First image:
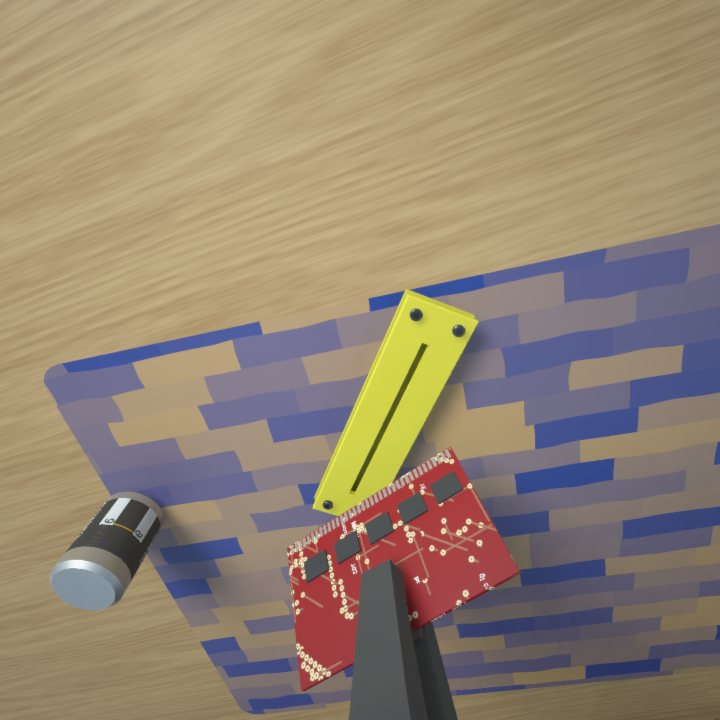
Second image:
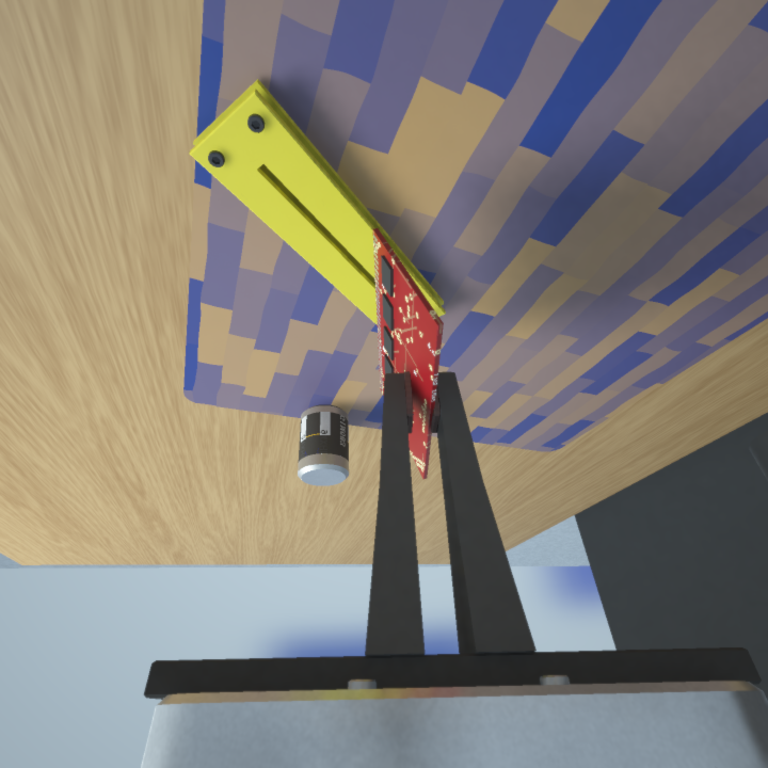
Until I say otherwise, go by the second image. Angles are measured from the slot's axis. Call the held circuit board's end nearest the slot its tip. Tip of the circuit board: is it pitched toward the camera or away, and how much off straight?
Away, 7°
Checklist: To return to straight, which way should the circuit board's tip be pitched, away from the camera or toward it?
The tip should be pitched 7° toward the camera.
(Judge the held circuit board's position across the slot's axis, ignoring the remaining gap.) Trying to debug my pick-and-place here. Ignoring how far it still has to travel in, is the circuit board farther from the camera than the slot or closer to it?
Farther
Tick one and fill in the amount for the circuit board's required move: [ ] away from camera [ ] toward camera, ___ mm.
Toward camera, 17.5 mm
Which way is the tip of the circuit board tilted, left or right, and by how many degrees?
Left, 17 degrees
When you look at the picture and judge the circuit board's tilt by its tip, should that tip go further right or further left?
The tip should go further right.
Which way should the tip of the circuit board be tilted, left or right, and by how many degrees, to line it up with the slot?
Right, 17 degrees
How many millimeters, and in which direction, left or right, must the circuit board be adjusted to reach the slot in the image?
12.5 mm, left
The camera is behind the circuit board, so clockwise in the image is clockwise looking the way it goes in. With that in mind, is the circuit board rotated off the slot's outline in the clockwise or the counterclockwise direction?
It's rotated off in the clockwise direction.
